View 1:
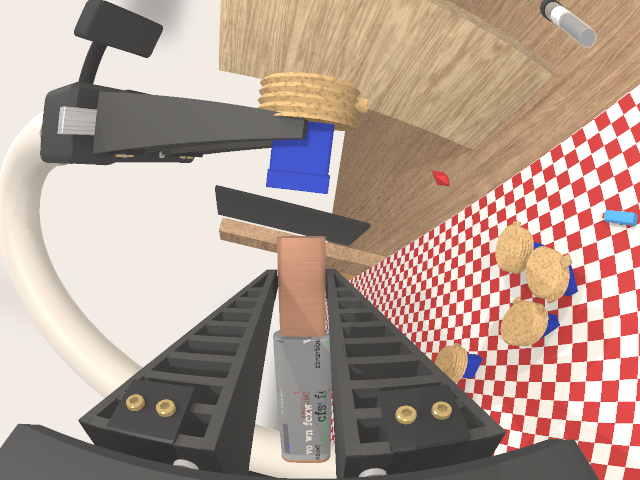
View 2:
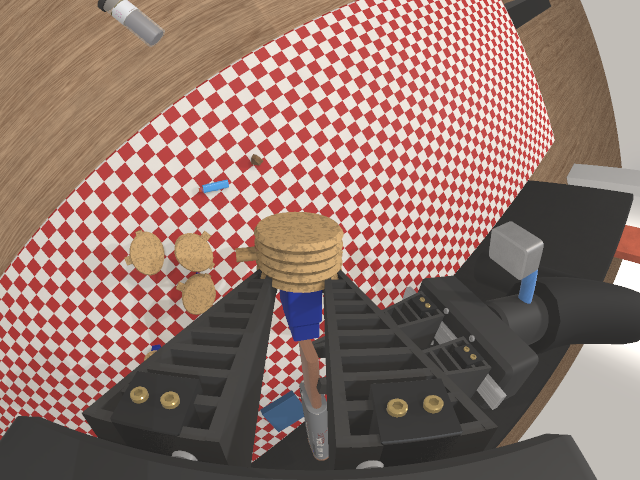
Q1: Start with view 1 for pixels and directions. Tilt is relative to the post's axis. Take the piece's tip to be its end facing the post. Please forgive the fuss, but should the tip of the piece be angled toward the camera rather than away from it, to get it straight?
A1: Yes
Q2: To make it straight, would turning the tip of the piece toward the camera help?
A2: Yes
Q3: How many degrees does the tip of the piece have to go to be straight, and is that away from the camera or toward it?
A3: 5.9°, toward the camera
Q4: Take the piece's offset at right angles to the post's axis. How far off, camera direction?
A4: 3.3 mm too far from the camera.
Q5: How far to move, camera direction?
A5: 3.3 mm toward the camera.
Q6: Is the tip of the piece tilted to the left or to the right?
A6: The tip is tilted to the left.
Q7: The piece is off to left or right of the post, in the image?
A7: Left
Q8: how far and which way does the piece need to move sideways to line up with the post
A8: 1.5 mm right
